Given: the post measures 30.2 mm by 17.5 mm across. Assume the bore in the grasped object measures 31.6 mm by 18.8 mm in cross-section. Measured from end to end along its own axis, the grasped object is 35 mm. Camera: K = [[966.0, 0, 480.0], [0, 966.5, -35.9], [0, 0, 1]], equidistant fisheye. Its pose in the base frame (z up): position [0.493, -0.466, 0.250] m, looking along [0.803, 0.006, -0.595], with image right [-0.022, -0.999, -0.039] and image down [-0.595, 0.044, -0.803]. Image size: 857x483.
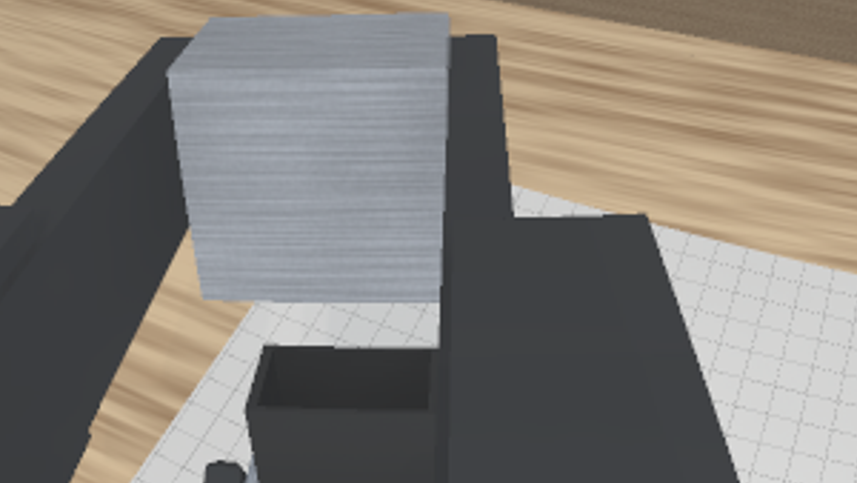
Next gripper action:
It's lined up and straight, so guide it straight on.
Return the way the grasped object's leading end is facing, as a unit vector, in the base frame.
[-0.38, 0.02, -0.93]
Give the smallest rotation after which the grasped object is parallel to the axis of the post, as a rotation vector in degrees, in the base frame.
[0, 0, 0]
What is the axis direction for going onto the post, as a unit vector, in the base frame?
[-0.38, 0.03, -0.93]
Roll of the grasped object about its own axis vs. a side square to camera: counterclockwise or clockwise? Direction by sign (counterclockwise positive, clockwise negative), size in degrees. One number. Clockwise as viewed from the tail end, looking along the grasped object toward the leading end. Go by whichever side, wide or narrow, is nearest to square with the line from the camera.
-10
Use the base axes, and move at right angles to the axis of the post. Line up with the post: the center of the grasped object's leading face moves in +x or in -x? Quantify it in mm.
0.1 mm -x
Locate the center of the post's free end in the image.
(346, 378)
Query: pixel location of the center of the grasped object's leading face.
(336, 261)
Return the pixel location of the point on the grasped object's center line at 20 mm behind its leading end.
(324, 140)
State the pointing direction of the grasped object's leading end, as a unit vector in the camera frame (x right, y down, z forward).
[0.02, 0.97, 0.25]
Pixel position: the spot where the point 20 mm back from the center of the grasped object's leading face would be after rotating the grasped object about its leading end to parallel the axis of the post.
(325, 140)
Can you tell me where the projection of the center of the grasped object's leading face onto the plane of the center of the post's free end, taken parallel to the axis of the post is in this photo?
(347, 378)
